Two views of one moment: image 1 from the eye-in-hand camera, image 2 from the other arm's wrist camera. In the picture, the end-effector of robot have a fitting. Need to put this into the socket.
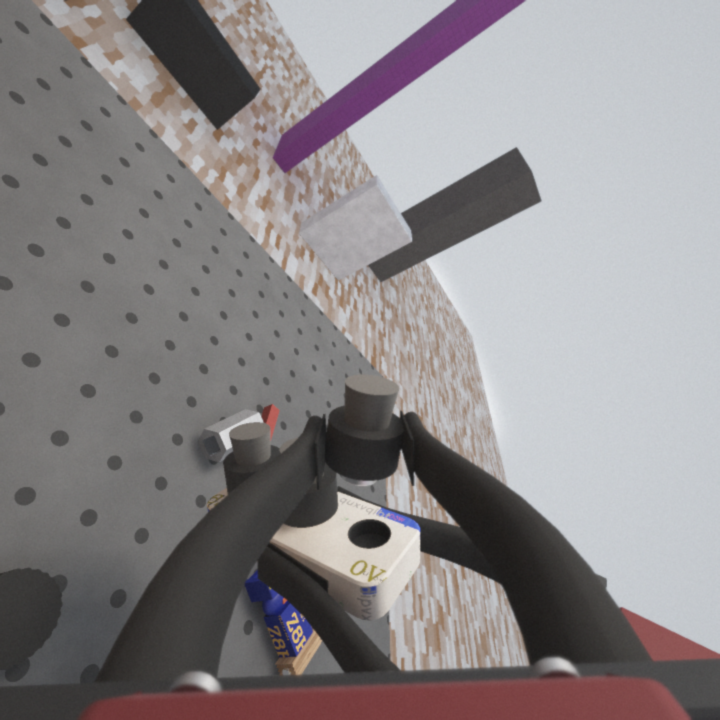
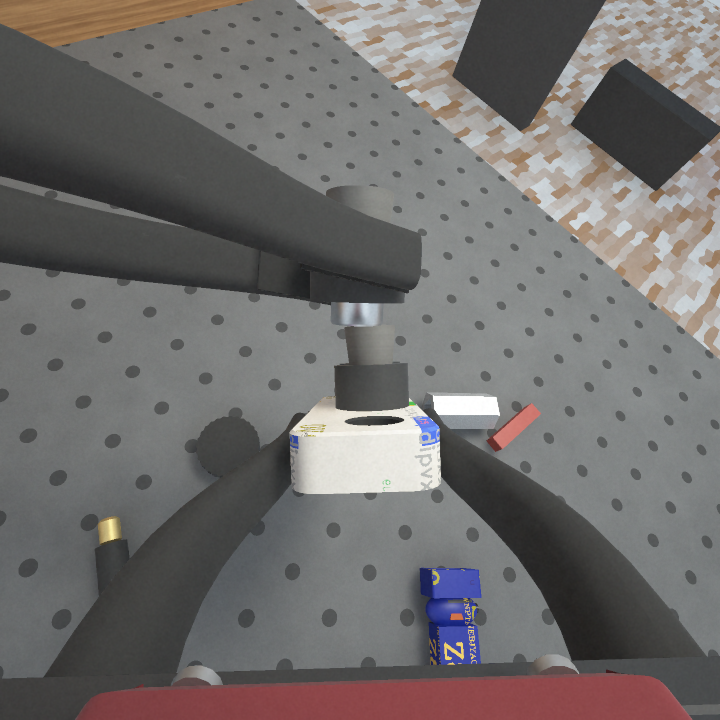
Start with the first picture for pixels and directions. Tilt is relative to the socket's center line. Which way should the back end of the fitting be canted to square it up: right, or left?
It should be canted left.
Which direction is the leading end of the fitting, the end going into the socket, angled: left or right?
left
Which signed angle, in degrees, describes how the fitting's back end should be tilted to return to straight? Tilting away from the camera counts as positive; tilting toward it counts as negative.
+2°
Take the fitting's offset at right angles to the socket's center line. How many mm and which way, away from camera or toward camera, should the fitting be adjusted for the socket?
3.1 mm away from the camera.
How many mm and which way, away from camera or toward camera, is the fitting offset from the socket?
3.1 mm toward the camera.
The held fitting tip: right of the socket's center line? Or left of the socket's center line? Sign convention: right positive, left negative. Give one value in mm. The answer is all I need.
-3.3
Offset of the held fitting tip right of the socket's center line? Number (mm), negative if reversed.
-3.3
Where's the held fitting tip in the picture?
(358, 474)
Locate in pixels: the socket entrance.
(369, 533)
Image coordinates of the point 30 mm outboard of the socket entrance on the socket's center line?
(366, 468)
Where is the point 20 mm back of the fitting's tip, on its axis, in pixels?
(365, 428)
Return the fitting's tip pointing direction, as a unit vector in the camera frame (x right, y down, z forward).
[-0.13, 0.95, 0.30]
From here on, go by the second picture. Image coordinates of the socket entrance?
(374, 420)
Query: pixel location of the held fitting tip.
(356, 324)
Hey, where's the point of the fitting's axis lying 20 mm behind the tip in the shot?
(358, 257)
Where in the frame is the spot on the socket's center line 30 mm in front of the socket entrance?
(370, 322)
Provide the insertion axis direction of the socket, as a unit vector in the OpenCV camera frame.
[0.04, 1.00, 0.01]
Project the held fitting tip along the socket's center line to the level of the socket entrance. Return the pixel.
(360, 420)
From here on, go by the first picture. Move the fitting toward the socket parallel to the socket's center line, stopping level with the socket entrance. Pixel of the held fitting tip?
(361, 538)
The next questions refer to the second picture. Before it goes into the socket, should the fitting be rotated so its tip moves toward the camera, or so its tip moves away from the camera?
It should be rotated so its tip moves toward the camera.
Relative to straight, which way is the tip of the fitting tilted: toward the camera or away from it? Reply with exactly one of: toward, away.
away
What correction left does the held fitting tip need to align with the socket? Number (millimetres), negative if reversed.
-4.4
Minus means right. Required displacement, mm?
-4.4 mm
